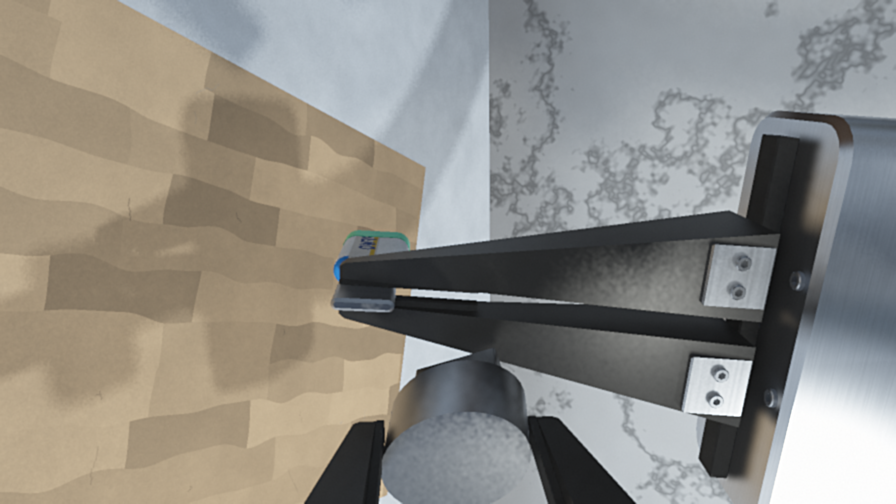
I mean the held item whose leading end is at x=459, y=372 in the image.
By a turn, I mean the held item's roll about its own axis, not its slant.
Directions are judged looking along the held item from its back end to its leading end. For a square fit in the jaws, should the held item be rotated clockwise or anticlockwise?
Clockwise
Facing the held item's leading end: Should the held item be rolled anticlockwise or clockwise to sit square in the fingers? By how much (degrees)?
Anticlockwise, 18°
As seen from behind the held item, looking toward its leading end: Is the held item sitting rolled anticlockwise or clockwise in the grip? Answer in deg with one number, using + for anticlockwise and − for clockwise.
+18
